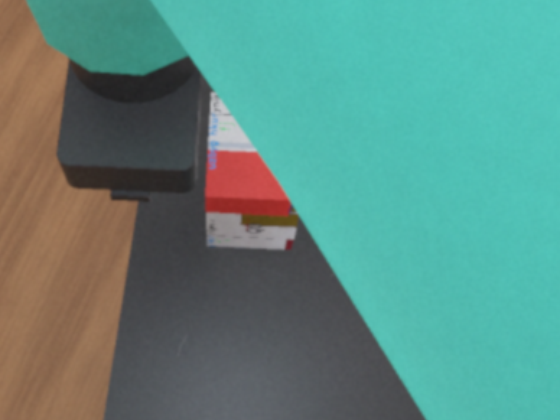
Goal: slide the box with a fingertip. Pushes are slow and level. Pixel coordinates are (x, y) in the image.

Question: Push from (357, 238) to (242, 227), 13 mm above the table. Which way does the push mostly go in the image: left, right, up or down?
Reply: left

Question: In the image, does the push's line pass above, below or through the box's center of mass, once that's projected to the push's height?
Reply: Below it

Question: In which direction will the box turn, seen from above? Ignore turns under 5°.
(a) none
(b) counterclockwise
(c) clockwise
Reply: c
